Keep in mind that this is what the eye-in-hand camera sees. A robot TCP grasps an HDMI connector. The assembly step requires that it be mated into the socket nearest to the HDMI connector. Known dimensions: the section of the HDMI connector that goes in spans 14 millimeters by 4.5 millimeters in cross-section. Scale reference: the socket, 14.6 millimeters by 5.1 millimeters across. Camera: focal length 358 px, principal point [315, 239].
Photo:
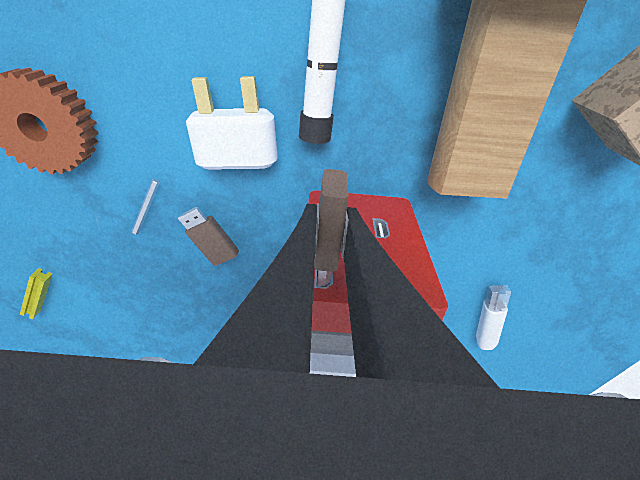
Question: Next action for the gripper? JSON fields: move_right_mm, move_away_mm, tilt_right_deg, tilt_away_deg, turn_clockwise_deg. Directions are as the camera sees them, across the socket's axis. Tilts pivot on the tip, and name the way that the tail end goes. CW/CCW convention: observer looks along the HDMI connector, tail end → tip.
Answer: {"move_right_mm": 0.0, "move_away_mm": 0.1, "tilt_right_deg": 0, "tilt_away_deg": 1, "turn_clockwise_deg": 0}
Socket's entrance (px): [323, 273]
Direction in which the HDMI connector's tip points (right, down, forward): [-0.08, 0.80, 0.59]
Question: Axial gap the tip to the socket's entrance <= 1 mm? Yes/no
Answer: Yes
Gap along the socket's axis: 0.3 mm
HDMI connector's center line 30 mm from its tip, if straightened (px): [332, 203]
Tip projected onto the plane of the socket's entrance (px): [323, 273]
